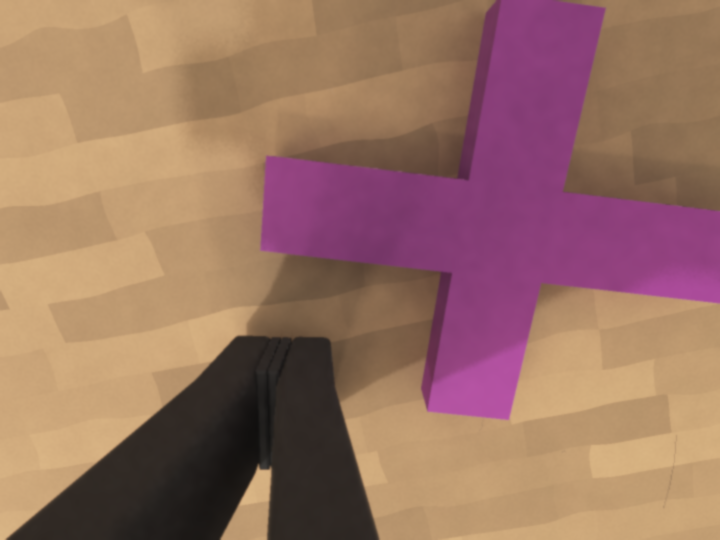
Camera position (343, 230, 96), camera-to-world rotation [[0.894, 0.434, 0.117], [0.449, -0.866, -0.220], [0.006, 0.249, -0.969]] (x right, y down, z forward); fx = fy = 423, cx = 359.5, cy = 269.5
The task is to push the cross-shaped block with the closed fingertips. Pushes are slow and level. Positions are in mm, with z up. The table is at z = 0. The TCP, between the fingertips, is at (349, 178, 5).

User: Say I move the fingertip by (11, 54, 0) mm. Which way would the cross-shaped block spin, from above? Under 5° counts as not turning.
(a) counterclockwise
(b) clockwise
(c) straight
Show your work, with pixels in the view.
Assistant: The push goes from (282, 380) to (434, 194).
In the view, it goes mostly up.
The center of mass is at (498, 229).
The push's line passes left of the center of mass.
Pushing up, left of the center of mass, turns it clockwise.
Answer: b

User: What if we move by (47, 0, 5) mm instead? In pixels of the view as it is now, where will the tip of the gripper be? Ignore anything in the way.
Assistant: (459, 471)

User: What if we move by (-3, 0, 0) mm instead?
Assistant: (272, 376)

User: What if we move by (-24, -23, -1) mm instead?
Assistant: (152, 416)
